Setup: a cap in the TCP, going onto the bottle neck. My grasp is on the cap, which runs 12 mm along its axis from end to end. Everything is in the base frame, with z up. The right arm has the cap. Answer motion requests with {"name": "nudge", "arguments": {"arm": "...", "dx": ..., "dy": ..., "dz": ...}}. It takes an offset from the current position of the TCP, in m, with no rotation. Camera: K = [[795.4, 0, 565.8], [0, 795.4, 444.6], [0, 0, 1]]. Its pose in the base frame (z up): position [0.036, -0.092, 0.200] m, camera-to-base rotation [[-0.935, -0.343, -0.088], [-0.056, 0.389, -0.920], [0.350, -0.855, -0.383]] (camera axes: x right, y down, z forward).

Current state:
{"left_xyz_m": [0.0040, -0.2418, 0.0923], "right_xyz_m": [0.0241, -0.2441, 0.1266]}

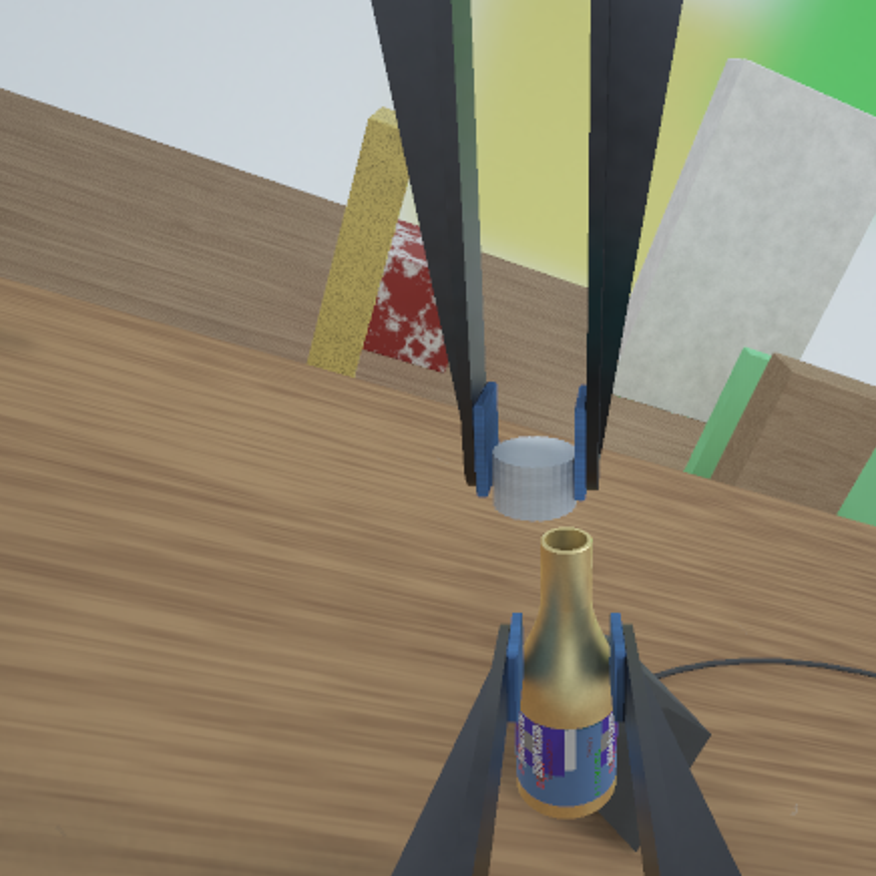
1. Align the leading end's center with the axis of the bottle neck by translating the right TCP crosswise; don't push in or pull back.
{"name": "nudge", "arguments": {"arm": "right", "dx": -0.0063, "dy": -0.0003, "dz": 0.0024}}
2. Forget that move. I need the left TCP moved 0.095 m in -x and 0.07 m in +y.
{"name": "nudge", "arguments": {"arm": "left", "dx": -0.0950, "dy": 0.0700, "dz": 0.0000}}
